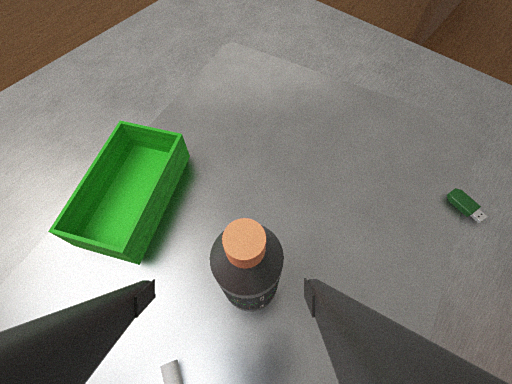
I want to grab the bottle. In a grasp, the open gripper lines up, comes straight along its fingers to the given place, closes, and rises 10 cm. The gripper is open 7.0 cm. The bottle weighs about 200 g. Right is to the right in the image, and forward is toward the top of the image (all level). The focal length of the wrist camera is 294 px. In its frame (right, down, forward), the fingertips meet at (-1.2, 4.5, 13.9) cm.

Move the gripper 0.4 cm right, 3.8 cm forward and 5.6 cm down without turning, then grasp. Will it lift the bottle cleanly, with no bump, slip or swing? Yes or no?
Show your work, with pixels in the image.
Open fingertips: (195, 247) and (295, 246)
Their height above the table: 12.0 cm
Way in: clear.
The fingers overlap it by 2.5 cm from their tips.
Width at the pads: 2.7 cm
Once gripped, the pads press on it head-on.
Weight: about 200 g
Center of mass: (248, 269)
The pads can hold that.
Answer: Yes
